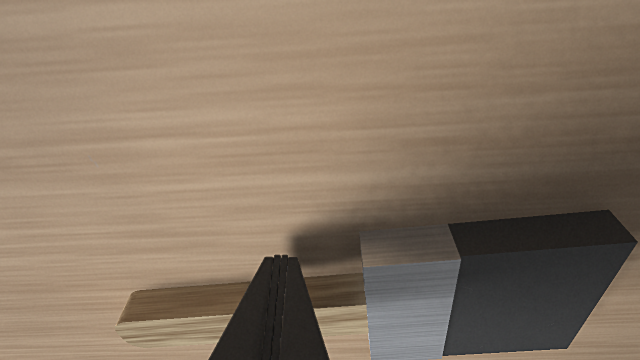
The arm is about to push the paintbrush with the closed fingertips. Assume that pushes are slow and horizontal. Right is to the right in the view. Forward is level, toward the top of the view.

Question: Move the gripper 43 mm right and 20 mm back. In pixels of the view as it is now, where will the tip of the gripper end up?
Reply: (411, 306)

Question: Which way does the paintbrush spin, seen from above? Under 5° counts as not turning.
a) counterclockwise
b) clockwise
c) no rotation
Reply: c
